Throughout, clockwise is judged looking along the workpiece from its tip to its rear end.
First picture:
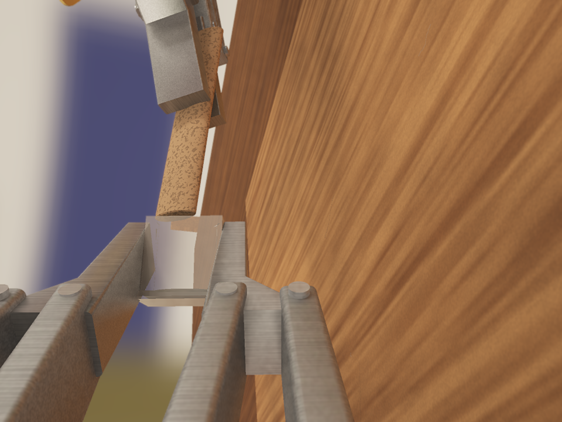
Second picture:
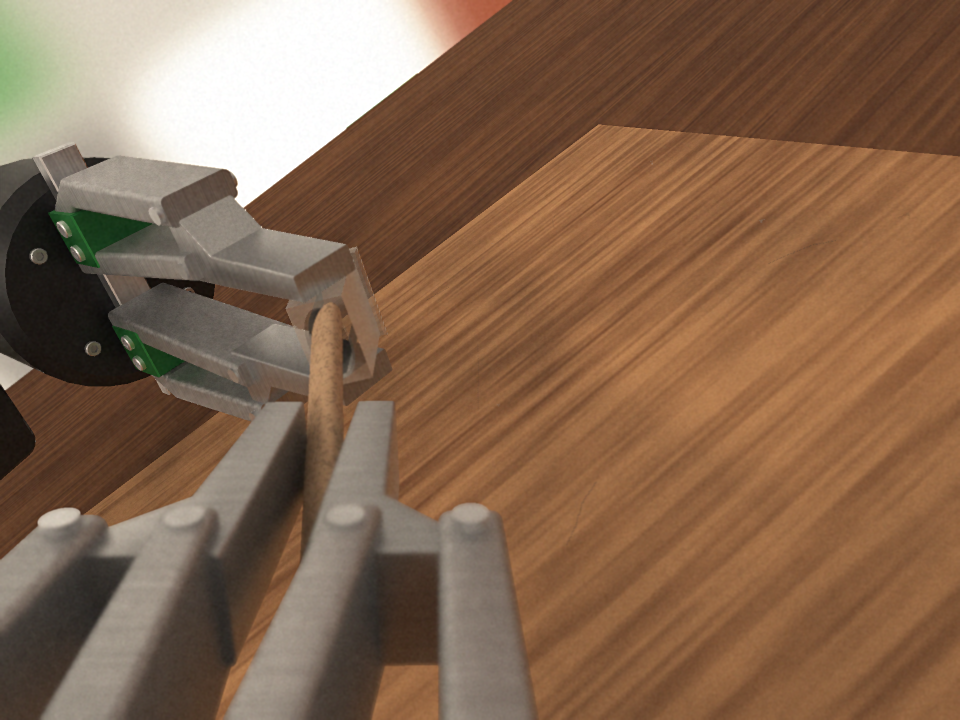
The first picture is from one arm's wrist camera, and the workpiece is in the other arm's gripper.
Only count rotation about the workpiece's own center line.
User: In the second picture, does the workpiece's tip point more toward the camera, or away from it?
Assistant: away
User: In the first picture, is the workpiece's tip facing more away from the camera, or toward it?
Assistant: toward
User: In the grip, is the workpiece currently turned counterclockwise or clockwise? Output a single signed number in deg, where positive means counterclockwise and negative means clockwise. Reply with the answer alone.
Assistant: 15
